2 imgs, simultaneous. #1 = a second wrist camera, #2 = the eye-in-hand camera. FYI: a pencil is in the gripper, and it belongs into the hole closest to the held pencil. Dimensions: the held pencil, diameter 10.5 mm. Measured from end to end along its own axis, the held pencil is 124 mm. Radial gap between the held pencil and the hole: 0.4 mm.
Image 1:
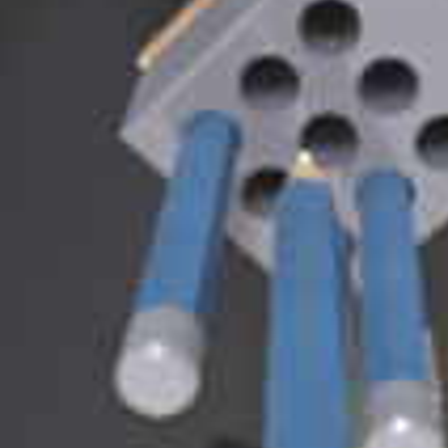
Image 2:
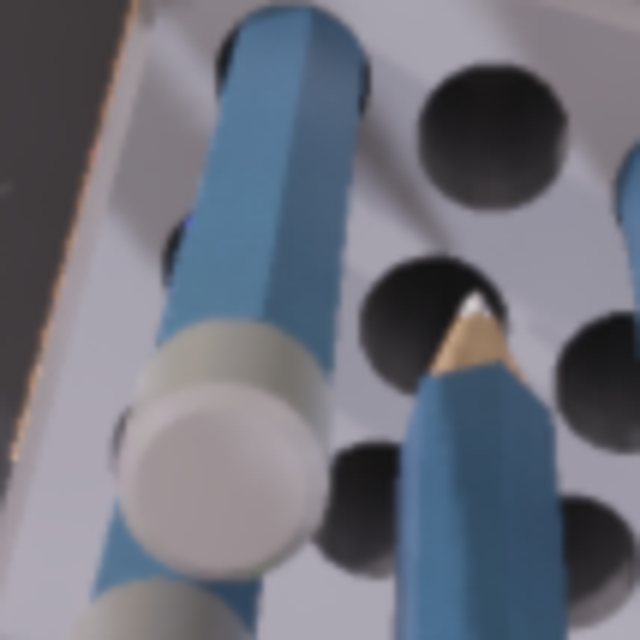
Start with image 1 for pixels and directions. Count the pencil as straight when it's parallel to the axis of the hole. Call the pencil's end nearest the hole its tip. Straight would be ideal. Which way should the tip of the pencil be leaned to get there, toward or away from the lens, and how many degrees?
Toward the lens, 2.3°
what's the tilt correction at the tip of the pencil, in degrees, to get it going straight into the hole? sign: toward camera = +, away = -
+2.3°
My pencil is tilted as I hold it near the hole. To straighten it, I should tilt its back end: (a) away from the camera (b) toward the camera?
a
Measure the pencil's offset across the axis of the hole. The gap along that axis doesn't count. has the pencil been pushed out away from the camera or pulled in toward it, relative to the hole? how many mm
pushed out away from the camera, 1.2 mm
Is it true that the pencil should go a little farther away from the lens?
No
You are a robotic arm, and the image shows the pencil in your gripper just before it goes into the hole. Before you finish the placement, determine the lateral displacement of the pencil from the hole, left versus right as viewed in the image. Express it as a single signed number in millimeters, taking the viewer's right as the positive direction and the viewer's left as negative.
-4.1 mm
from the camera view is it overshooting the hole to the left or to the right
to the left
